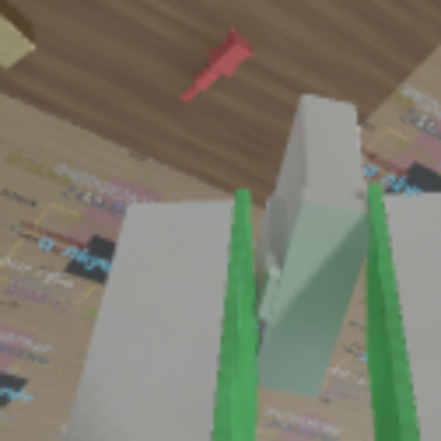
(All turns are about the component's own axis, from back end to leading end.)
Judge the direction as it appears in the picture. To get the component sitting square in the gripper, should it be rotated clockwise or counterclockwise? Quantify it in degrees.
16.0° counterclockwise

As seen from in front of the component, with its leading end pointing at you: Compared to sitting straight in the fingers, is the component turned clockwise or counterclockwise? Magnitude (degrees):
16.0° counterclockwise
